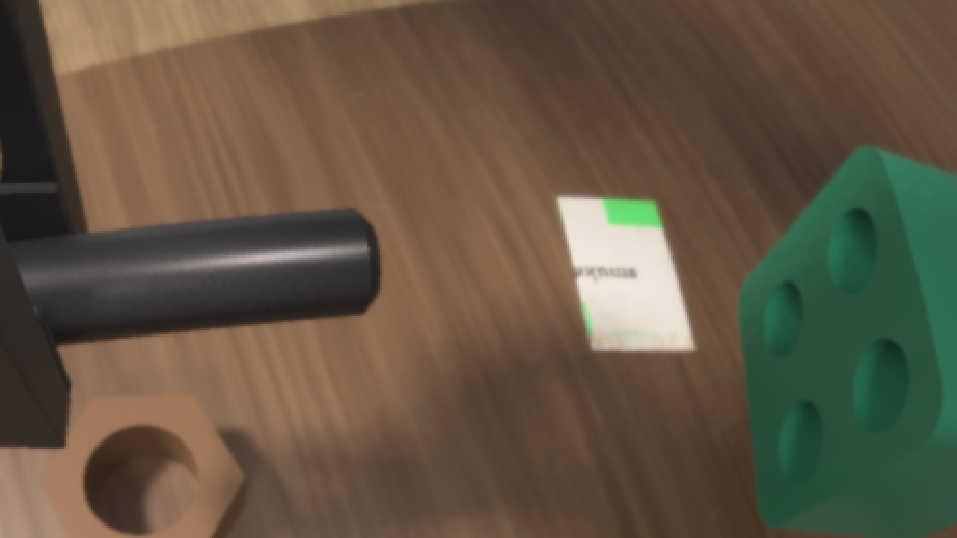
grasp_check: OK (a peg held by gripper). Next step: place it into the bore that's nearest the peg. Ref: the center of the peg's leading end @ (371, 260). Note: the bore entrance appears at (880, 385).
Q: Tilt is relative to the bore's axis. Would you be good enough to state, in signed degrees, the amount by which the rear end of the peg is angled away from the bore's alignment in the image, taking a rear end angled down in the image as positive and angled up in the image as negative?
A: +11°
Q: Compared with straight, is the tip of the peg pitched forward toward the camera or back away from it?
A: The tip is pitched back away from the camera.
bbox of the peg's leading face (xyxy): [362, 221, 381, 299]
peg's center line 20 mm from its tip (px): (221, 273)
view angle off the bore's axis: 51°
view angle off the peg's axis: 77°
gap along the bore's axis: 0.0830 m
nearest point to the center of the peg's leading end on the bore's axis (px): (366, 304)
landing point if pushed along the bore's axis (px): (883, 347)
